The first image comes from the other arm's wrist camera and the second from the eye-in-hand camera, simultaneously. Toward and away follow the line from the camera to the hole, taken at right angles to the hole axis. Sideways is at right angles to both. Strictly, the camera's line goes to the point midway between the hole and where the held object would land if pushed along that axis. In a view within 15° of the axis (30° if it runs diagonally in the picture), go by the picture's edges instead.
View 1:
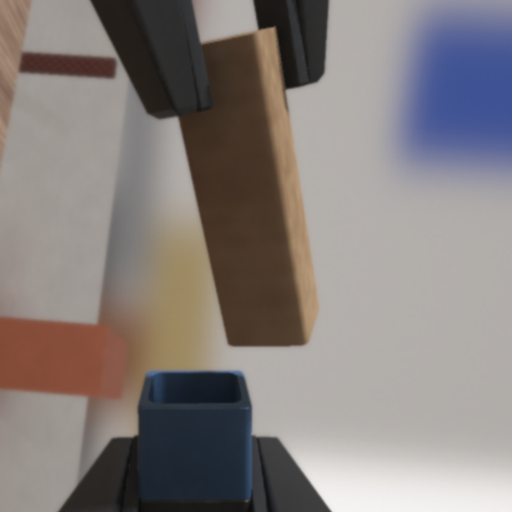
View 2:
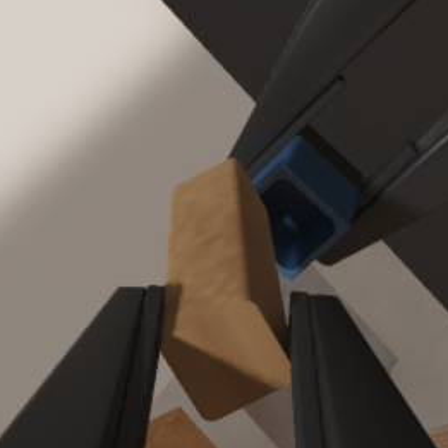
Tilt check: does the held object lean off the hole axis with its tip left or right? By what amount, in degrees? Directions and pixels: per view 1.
right, 11 degrees
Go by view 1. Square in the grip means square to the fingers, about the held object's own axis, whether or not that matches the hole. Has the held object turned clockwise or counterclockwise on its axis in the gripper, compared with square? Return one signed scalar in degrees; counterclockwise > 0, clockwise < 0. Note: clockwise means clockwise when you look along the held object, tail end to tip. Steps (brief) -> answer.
Across its tip, its midline runs from (236, 325) to (314, 324)
Square in the fingers, that would run from (246, 315) to (305, 335)
So it's rolled about 30° counterclockwise
=> 30
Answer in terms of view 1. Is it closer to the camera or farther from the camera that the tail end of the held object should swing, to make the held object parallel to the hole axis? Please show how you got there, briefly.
If it were straight, the held object would be seen about 76° from end-on
It's seen about 62° from end-on
Its tail end leans 76 - 62 = 14° closer to the camera, so its tip points farther from the camera
=> farther
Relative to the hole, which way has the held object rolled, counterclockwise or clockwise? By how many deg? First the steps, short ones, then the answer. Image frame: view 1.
Across its tip, its midline runs from (236, 325) to (314, 324)
Matched to the hole, that would run from (235, 332) to (314, 316)
So it's rolled about 21° clockwise
=> clockwise, 21 degrees
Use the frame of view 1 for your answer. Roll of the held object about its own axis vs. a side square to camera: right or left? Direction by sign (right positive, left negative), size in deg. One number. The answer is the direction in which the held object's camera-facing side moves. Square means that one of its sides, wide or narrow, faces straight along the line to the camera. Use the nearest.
-18
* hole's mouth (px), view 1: (194, 386)
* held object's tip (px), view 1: (274, 324)
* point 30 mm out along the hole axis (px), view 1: (194, 213)
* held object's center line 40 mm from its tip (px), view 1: (230, 90)
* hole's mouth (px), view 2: (285, 224)
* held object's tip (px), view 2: (220, 202)
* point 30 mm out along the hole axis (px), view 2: (247, 313)
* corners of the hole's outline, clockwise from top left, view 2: (232, 221), (282, 173), (340, 228), (288, 274)
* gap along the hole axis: 11.0 mm
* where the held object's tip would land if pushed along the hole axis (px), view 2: (236, 177)
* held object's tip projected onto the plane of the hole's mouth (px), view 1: (273, 386)
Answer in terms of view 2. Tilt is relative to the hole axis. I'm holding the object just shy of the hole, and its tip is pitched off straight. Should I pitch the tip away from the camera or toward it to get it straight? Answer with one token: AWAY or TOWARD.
TOWARD
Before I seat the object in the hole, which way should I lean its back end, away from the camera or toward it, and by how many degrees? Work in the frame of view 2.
Away from the camera, by 10 degrees.
